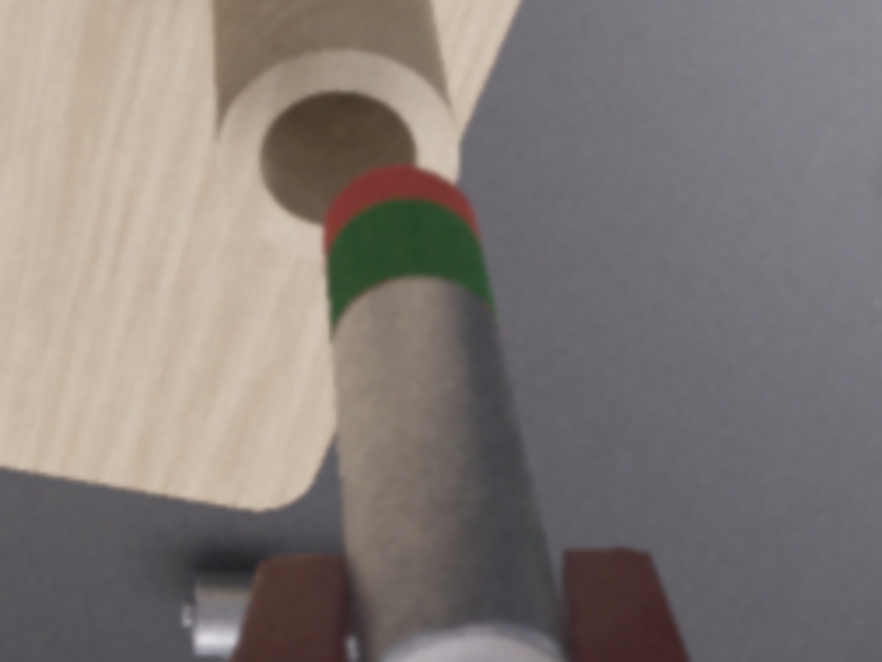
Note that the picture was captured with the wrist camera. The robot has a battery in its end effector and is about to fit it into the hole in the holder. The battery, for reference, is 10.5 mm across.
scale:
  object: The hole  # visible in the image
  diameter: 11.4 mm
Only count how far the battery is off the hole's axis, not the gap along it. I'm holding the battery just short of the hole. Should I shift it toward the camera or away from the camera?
I should shift it away from the camera.

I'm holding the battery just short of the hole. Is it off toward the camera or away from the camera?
It's off toward the camera.

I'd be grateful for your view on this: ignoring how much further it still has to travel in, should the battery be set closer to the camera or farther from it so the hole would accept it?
farther

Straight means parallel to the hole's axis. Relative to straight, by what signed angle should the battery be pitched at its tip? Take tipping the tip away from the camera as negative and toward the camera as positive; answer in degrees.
+8°

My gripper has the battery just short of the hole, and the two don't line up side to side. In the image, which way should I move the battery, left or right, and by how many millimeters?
Left, 3.6 mm

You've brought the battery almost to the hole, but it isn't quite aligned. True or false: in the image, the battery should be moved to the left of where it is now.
True
